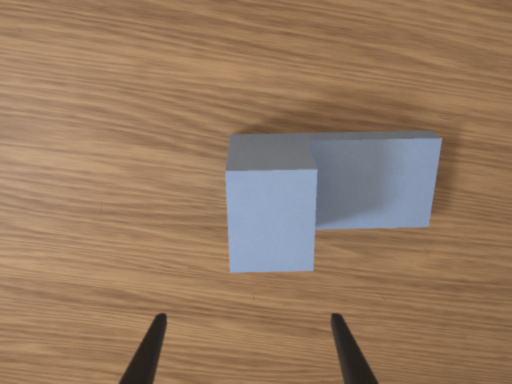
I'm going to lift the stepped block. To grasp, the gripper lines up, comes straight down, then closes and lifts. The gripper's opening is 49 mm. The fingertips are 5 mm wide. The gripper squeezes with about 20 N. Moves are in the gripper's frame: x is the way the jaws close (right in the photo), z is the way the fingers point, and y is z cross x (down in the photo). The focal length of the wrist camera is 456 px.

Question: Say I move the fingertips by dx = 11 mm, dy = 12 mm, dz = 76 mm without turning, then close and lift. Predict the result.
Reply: The fingers miss it, and close on air.

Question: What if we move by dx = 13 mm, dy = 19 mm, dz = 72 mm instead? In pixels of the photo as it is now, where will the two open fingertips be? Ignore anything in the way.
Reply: (223, 250) and (329, 250)

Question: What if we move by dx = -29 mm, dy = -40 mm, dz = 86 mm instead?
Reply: (127, 115) and (240, 115)

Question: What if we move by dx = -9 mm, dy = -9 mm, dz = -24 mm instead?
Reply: (109, 352) and (311, 351)

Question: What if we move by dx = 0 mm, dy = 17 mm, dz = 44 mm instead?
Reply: (188, 280) and (310, 280)
